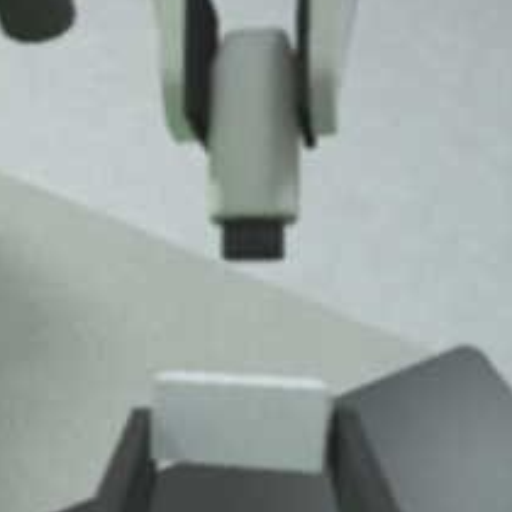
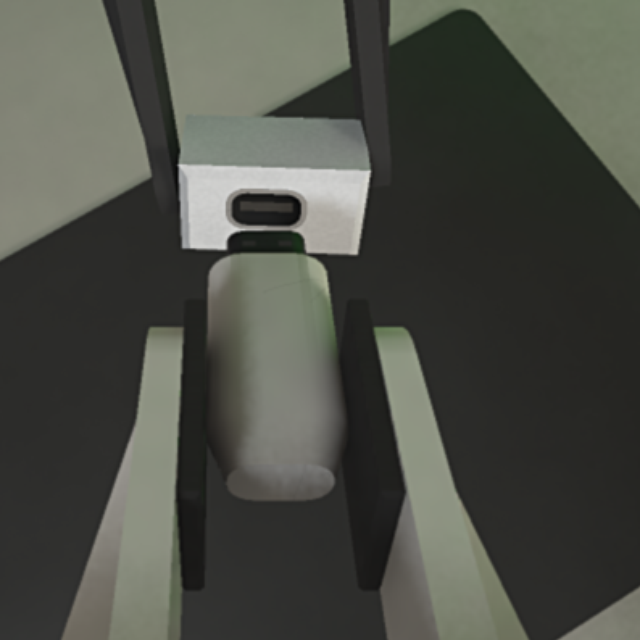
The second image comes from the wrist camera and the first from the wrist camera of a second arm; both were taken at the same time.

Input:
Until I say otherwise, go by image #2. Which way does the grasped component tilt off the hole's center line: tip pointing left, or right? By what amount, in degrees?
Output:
Left, 3 degrees
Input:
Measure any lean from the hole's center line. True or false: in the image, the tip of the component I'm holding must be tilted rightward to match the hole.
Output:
True
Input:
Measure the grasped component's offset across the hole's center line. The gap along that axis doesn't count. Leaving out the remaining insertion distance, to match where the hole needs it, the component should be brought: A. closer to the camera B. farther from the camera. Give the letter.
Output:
B
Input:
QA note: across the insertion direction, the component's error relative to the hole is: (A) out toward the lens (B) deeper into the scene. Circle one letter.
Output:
A
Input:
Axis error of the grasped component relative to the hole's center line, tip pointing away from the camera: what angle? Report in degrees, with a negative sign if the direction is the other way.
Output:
2
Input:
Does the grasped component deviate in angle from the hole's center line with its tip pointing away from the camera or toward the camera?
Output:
Away
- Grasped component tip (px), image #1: (253, 258)
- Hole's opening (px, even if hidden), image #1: (252, 380)
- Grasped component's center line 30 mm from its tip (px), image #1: (255, 84)
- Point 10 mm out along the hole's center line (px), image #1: (256, 326)
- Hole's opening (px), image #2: (266, 209)
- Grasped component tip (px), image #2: (265, 246)
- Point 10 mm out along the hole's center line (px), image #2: (265, 250)
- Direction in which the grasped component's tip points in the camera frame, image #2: [0.00, -0.65, 0.76]
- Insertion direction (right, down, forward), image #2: [0.06, -0.68, 0.73]
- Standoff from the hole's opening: 20 mm
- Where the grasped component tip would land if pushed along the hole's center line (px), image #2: (267, 161)
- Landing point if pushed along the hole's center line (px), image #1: (244, 373)
